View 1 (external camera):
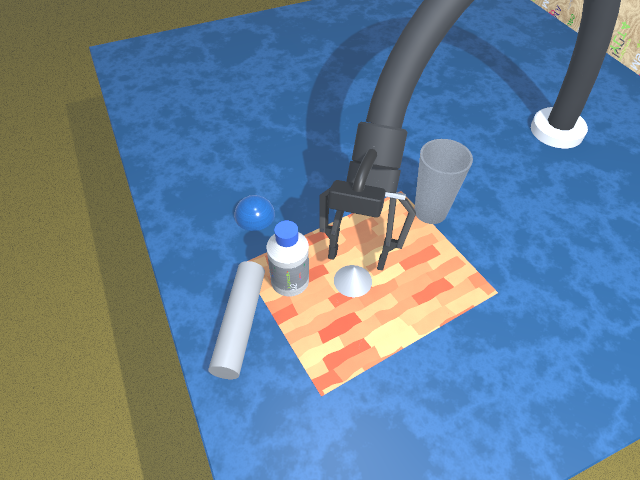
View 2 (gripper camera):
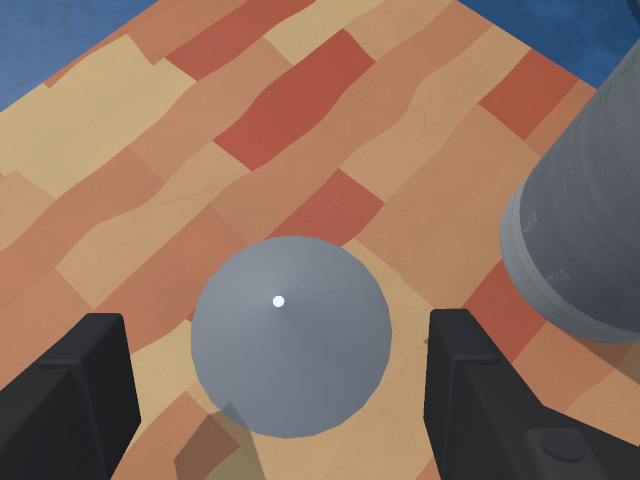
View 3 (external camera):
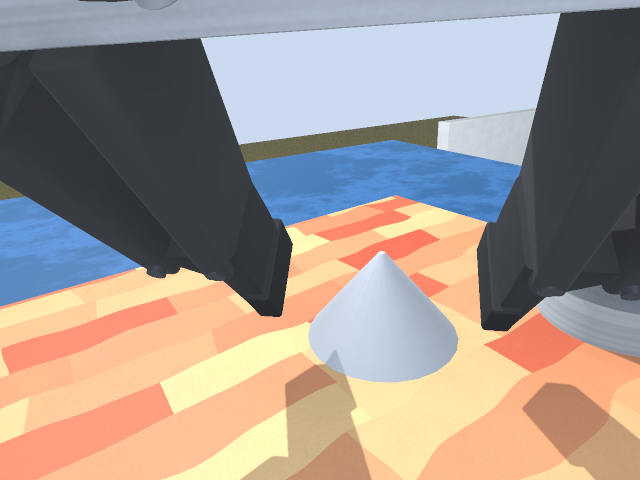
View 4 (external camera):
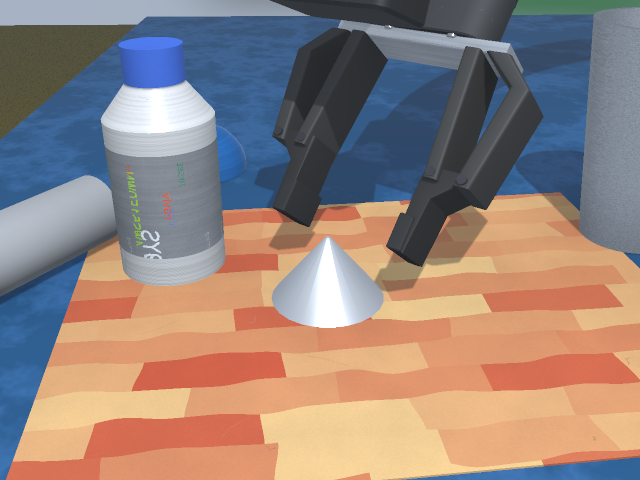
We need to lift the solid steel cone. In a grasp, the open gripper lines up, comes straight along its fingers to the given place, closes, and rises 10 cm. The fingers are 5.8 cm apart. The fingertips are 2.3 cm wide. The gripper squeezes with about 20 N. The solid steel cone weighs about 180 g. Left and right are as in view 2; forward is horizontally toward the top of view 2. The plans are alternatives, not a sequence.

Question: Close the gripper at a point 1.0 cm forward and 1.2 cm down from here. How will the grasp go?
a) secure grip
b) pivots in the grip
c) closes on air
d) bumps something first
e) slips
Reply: e

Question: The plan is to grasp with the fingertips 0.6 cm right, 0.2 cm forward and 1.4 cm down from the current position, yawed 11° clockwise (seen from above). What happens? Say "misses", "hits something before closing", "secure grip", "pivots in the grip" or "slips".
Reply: slips

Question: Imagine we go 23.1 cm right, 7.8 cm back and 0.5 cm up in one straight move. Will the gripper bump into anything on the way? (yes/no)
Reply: yes
